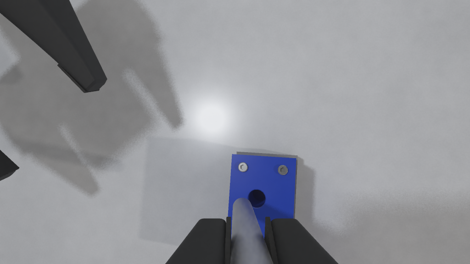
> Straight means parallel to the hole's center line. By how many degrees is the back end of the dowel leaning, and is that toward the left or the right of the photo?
9.7°, toward the right.

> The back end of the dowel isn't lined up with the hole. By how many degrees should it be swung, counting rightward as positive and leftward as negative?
-9.7°

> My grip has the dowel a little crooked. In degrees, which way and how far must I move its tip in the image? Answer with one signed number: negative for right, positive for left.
-9.7°

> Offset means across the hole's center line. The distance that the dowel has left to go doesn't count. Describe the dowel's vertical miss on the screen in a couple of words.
Too far down

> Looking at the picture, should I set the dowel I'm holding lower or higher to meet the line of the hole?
higher

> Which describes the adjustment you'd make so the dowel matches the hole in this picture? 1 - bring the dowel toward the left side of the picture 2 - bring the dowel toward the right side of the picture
2

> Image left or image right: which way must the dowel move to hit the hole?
Image right
